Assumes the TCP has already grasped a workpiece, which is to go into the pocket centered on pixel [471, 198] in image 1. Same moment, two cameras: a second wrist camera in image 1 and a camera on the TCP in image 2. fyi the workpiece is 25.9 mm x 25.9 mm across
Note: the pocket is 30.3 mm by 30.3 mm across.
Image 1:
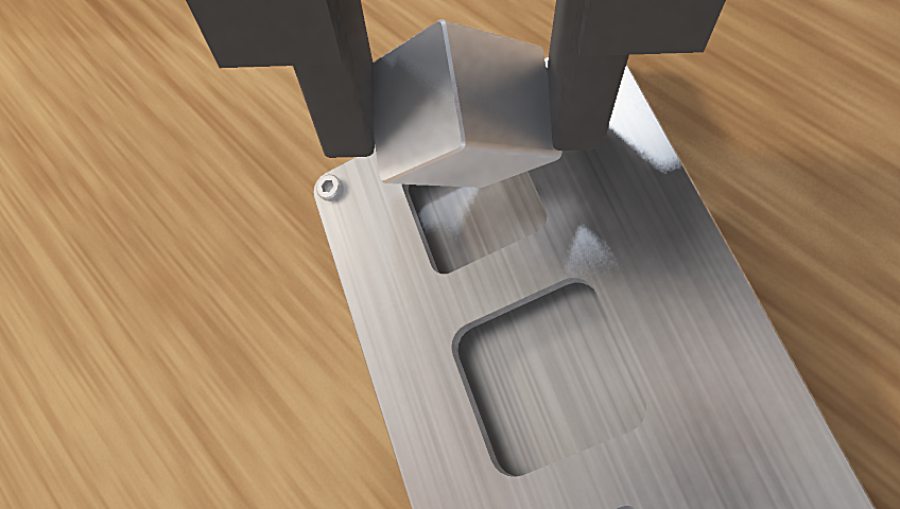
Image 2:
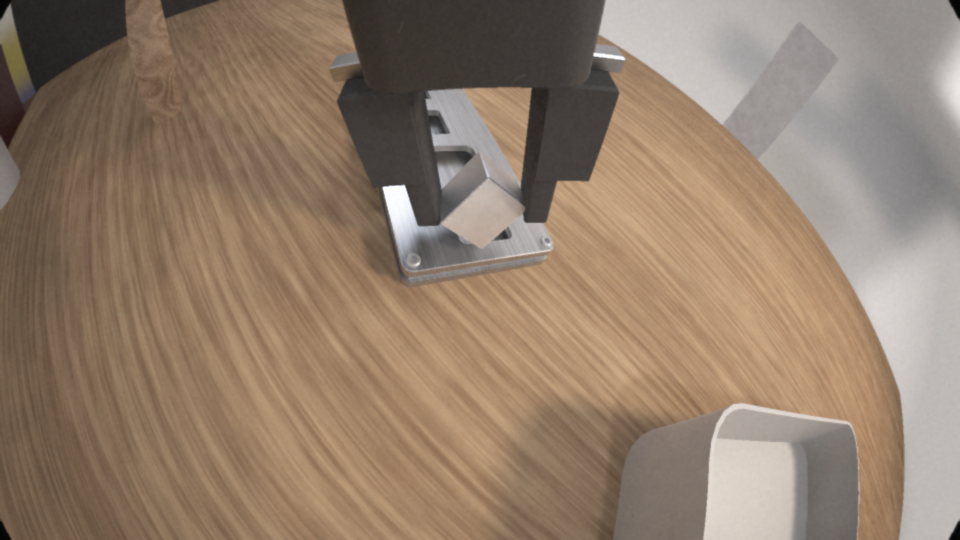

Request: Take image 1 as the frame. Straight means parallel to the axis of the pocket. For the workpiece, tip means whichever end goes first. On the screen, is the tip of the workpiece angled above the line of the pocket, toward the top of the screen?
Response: Yes
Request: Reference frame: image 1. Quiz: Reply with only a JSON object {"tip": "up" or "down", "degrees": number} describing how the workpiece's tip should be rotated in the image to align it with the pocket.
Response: {"tip": "down", "degrees": 13}
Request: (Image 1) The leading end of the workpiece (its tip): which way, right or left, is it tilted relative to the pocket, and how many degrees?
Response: Right, 28°
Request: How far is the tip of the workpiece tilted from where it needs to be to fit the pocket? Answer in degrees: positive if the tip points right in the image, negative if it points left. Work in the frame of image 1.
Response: +28°
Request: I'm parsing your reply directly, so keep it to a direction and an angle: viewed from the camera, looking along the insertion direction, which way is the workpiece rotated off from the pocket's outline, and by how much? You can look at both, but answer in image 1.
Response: clockwise 18°
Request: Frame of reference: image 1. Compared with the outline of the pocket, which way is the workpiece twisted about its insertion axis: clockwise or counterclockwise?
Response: It's twisted clockwise.
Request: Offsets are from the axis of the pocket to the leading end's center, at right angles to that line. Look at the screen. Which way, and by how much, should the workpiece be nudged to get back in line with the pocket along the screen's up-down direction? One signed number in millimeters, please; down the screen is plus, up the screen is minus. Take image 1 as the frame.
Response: +14 mm
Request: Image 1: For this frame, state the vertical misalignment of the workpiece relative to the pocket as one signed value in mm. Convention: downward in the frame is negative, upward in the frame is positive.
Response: +14 mm
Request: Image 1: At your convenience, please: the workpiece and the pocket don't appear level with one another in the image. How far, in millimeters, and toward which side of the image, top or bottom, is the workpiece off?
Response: Toward the top, 14 mm
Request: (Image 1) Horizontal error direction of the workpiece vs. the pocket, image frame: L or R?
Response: R
